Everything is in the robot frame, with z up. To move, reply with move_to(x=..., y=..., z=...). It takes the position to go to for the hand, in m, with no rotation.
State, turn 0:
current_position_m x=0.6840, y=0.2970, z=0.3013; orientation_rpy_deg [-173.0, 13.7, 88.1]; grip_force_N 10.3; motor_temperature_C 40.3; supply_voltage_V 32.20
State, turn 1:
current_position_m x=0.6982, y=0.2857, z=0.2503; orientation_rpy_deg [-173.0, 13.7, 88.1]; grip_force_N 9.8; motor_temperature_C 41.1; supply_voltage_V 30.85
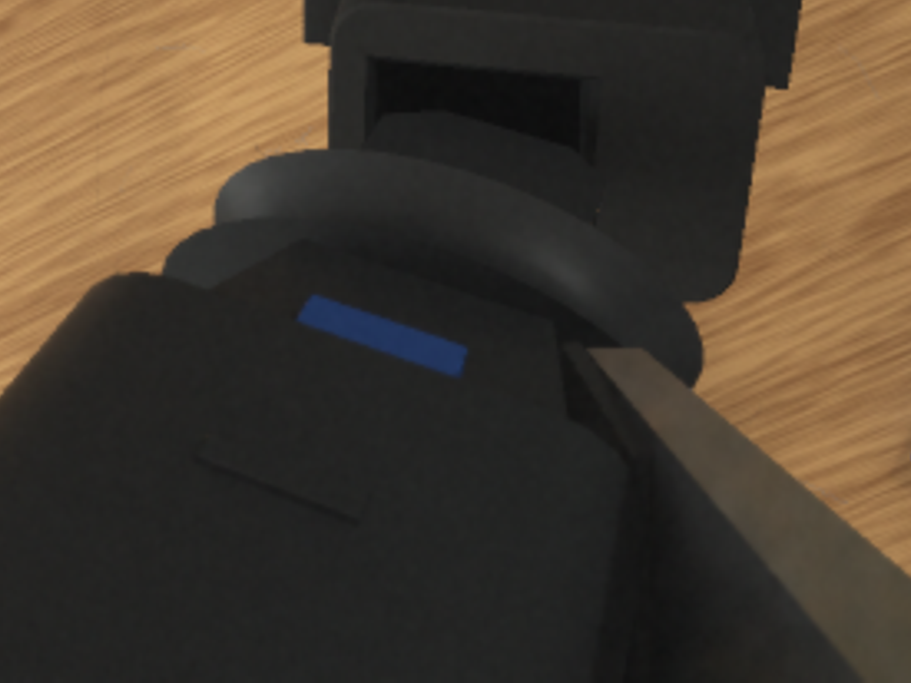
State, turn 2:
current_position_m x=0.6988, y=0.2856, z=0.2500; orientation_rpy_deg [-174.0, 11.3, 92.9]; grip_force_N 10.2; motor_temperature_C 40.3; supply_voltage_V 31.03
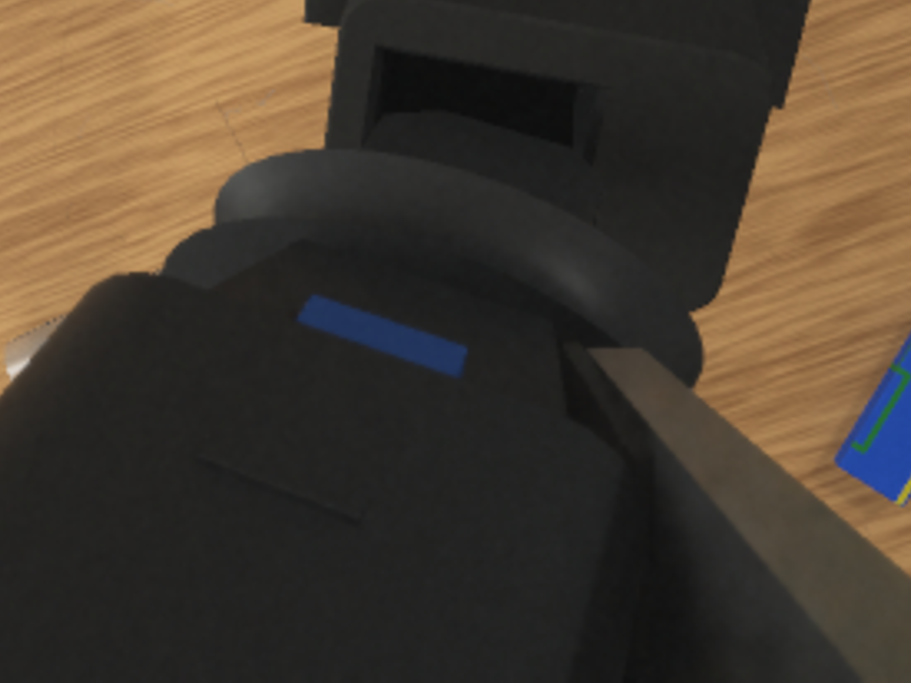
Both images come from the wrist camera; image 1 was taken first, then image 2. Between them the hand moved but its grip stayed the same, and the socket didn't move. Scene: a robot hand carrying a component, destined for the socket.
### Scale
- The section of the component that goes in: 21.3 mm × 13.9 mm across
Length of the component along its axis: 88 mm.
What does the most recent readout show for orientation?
[-174.0, 11.3, 92.9]
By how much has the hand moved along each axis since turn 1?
x=0.0006, y=-0.0001, z=-0.0003
